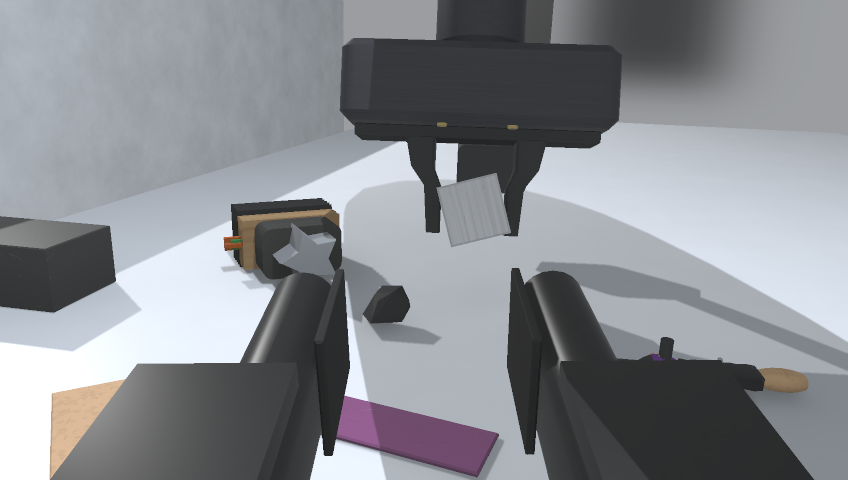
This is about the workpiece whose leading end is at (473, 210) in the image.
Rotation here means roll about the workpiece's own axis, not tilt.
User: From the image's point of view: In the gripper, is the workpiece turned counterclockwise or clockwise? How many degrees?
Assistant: counterclockwise, 16°

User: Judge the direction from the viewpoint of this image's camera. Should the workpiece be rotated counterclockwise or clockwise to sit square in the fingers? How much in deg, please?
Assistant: clockwise, 16°

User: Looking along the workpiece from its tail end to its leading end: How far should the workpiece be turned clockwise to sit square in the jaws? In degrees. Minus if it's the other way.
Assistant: -16
